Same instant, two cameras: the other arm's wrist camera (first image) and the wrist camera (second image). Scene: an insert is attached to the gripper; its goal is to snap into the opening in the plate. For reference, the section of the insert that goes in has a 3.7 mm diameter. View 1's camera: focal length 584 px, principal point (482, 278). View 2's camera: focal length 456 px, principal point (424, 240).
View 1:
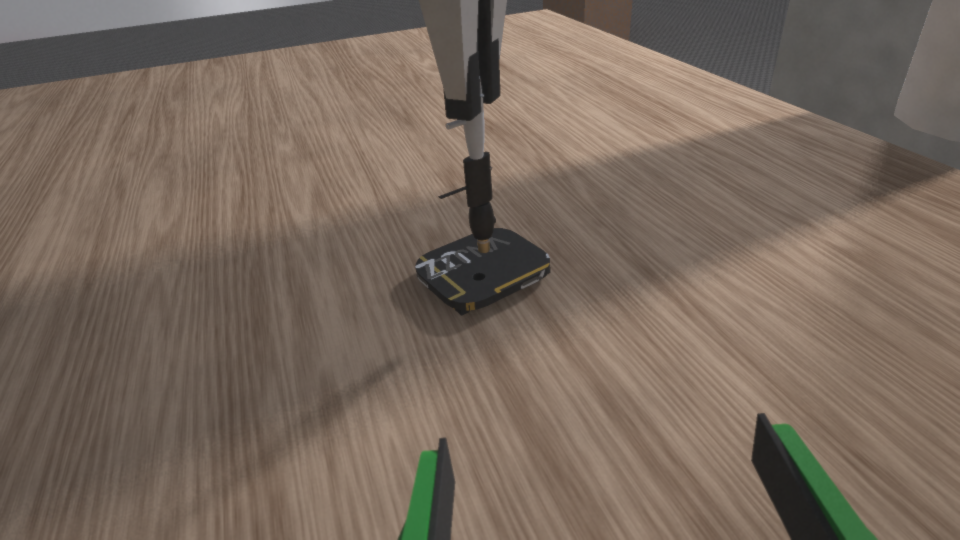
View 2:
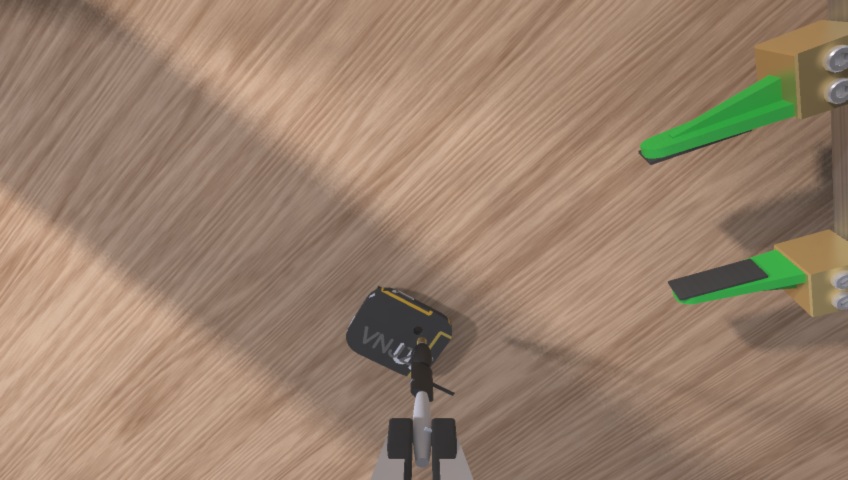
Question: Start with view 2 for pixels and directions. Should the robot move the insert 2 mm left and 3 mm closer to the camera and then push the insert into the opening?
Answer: Not yet. That move goes the wrong way. Move the insert 2 mm left and 3 mm farther from the camera. Then push it straight in.
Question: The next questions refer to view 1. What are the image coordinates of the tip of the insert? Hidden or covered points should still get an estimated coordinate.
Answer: (484, 250)
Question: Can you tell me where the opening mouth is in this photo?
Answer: (478, 276)
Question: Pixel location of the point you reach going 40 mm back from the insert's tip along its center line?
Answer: (473, 125)
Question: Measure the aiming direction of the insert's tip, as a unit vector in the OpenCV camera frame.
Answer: [0.07, 0.81, 0.58]
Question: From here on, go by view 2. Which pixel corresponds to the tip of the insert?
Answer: (421, 340)
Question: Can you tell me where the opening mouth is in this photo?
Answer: (418, 330)
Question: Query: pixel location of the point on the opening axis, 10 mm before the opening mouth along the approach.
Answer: (418, 344)
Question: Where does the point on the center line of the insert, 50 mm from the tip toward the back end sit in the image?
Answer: (422, 440)
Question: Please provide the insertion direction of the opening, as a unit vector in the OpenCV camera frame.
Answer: [0.00, -0.38, 0.92]
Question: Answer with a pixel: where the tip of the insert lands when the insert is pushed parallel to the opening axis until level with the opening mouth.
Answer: (421, 324)
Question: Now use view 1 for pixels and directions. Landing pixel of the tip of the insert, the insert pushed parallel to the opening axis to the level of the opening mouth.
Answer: (486, 281)
